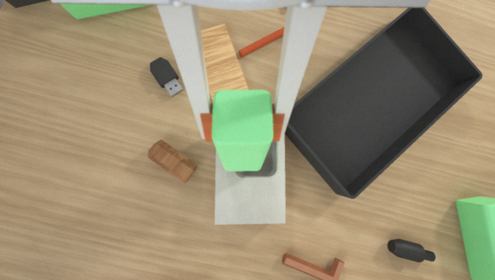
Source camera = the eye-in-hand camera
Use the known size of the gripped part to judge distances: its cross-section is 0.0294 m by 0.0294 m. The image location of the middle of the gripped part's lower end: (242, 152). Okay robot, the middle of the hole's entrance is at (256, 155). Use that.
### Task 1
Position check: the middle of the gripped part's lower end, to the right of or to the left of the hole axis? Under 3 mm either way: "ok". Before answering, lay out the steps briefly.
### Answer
Leading end at (242, 152), hole at (256, 155)
Gap along the axis ≈ 3.6 mm
Pushed straight in, it lands at (242, 152)
Its miss has a component of 14.1 px to the left
Scale that way ≈ 1.25 px/mm
Offset = 14.1 / 1.25 = 11.3 mm
Final answer: left
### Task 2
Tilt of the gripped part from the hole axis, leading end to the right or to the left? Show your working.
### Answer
Leading end at (242, 152)
50 mm back along its center line: (242, 130)
If it were straight, that would be at (247, 149)
The difference has a component of 4.7 px to the left
At about 1.74 px/mm, that's 4.7 / 1.74 = 2.7 mm
Its tail end leans asin(2.7 / 50) = 3° that way, so its leading end points to the right
Final answer: right
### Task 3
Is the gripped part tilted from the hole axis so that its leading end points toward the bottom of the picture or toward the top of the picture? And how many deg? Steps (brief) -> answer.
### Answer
Leading end at (242, 152)
50 mm back along its center line: (242, 130)
If it were straight, that would be at (247, 149)
The difference has a component of 18.7 px toward the top of the picture
At about 1.74 px/mm, that's 18.7 / 1.74 = 10.7 mm
Its tail end leans asin(10.7 / 50) = 12° that way, so its leading end points toward the bottom of the picture
Final answer: down, 12 degrees
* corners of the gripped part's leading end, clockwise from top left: (225, 136), (259, 136), (260, 169), (224, 169)
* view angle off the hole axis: 7 degrees
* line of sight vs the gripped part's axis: 15 degrees
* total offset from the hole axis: 11.5 mm
